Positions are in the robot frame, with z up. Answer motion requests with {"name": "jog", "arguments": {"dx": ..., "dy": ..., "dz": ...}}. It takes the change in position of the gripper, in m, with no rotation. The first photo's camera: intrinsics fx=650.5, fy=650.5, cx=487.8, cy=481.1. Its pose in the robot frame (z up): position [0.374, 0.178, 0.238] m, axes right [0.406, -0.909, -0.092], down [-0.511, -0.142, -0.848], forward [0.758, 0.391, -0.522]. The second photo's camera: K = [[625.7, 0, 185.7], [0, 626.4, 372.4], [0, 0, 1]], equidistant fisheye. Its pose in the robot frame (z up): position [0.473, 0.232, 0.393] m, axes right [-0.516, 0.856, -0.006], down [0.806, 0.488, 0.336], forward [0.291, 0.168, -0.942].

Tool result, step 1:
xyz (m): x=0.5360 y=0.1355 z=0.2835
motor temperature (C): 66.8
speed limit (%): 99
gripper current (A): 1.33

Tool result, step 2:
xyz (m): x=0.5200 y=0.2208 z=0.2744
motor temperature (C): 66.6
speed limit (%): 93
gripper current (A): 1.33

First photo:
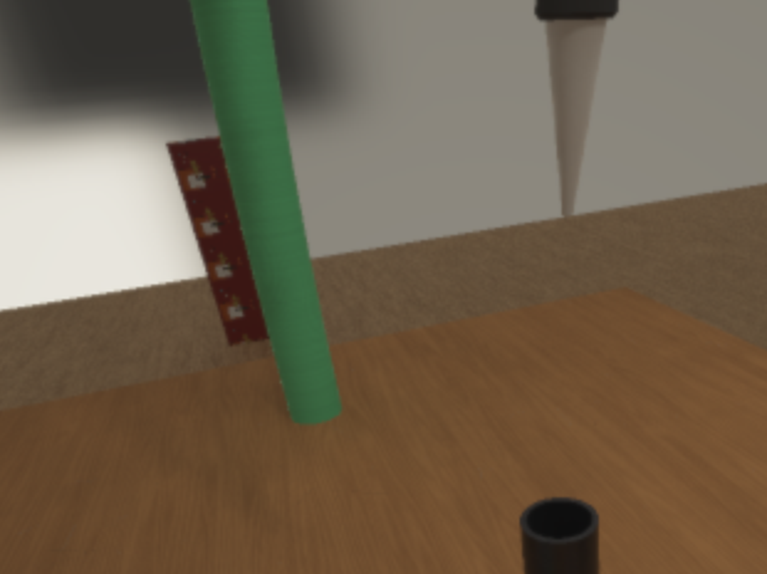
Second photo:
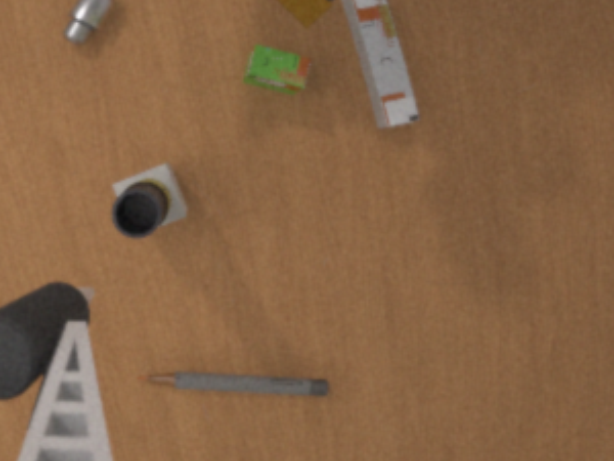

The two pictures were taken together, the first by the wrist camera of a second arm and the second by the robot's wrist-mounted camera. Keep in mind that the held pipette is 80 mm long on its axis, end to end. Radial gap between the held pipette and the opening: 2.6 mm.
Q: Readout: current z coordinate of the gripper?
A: 0.2744 m
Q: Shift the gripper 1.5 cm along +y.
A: {"name": "jog", "arguments": {"dx": 0.0000, "dy": 0.0150, "dz": 0.0000}}
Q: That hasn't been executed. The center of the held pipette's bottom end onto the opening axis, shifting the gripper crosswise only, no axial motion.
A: {"name": "jog", "arguments": {"dx": -0.0185, "dy": -0.0017, "dz": 0.0000}}
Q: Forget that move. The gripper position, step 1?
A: x=0.5360 y=0.1355 z=0.2835
